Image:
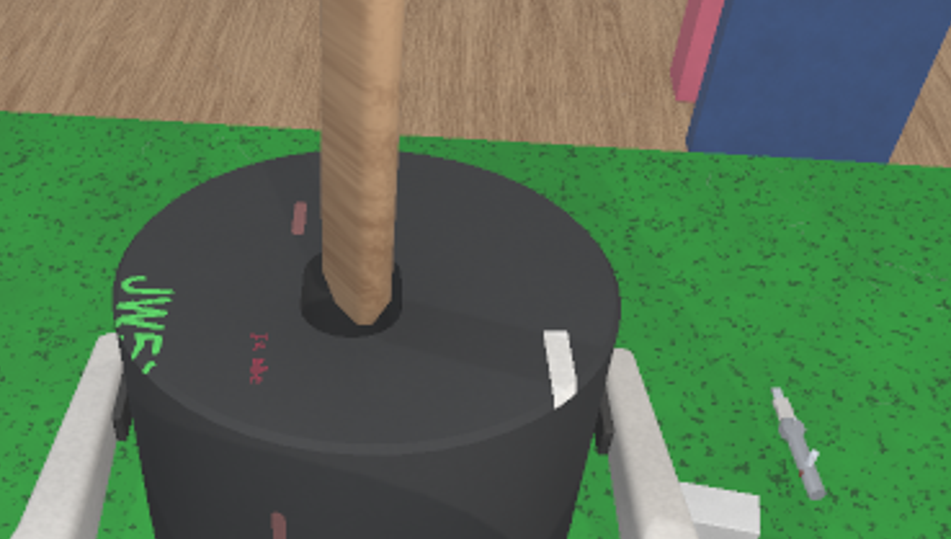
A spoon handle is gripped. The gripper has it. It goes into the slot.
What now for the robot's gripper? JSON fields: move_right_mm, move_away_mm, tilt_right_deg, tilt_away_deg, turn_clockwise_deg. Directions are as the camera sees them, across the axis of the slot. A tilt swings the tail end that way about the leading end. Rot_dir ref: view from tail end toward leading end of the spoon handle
{"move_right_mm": -0.5, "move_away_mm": 4.2, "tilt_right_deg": 0, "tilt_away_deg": 0, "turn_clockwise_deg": 34}
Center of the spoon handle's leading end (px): (355, 309)
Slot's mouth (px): (351, 289)
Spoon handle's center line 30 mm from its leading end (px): (360, 64)
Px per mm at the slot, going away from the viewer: 4.9
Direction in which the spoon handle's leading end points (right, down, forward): [-0.02, 0.70, 0.71]

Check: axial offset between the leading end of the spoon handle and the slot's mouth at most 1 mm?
Yes
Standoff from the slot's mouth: 0.2 mm
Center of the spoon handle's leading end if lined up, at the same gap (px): (351, 288)
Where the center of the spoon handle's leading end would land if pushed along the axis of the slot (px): (355, 310)
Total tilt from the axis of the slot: 0°
